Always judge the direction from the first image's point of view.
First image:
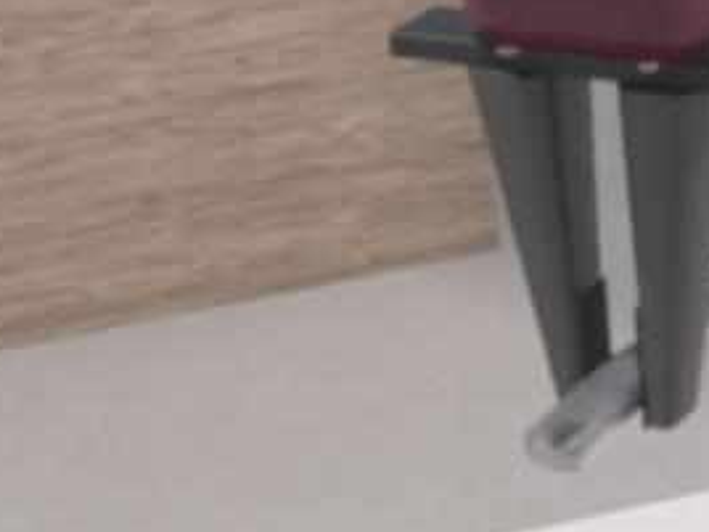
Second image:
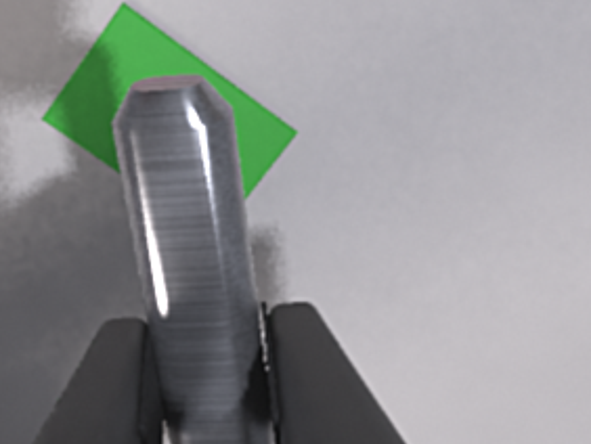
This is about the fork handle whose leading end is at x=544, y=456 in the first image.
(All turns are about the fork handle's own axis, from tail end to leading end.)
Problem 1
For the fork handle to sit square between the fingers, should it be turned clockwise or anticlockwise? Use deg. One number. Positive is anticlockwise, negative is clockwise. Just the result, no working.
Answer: 10
